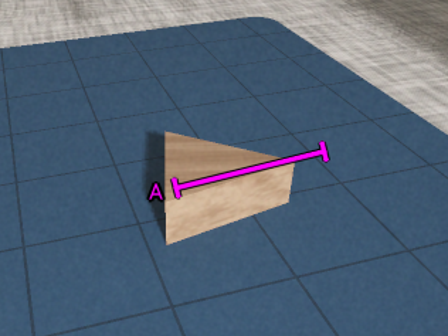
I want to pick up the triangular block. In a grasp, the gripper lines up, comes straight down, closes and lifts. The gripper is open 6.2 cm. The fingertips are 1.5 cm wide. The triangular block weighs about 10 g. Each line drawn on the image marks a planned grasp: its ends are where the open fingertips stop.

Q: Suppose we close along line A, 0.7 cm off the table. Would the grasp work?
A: No.
